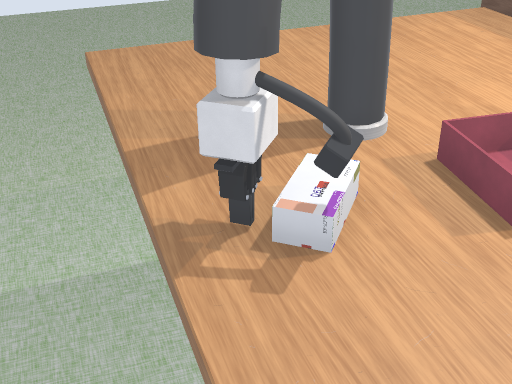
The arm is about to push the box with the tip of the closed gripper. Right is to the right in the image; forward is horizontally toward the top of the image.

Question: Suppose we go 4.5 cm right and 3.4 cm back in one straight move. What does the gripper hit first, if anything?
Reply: The box
